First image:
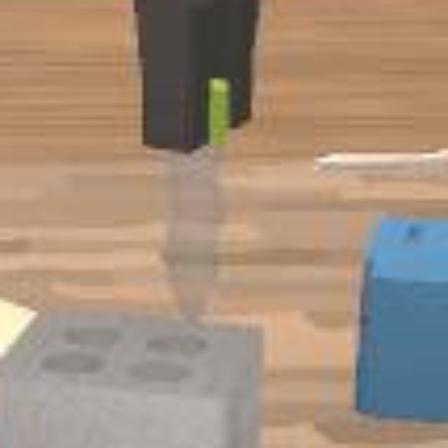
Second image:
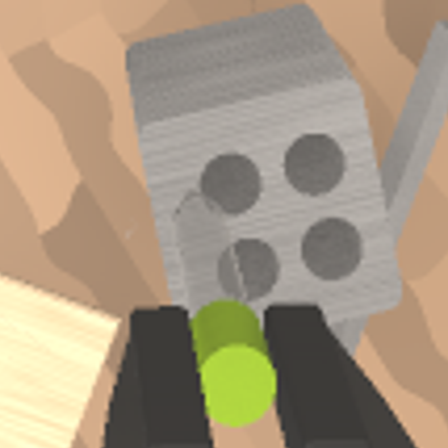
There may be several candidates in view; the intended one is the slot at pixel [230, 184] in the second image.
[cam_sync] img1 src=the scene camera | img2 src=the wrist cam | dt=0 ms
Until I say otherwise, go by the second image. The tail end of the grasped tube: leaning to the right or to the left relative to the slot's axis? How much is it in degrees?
0°
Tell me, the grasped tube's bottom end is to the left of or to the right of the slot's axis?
Left
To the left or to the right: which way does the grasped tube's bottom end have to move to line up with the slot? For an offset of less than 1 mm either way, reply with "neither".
Right
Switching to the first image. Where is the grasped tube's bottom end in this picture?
[190, 321]
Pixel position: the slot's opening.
[177, 344]
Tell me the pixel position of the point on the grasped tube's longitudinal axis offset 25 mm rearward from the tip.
[195, 178]
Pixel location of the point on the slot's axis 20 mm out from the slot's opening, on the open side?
[180, 229]
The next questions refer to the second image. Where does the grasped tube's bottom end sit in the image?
[192, 195]
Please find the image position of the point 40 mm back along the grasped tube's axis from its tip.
[235, 381]
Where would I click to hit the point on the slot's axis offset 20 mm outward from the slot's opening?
[254, 263]
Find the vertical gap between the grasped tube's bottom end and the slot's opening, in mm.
2.0 mm
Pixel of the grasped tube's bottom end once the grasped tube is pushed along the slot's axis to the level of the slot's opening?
[190, 188]
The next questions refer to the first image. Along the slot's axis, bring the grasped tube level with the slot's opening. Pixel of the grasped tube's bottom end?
[190, 332]
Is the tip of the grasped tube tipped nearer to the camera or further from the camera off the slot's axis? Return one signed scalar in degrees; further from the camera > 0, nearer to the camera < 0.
0
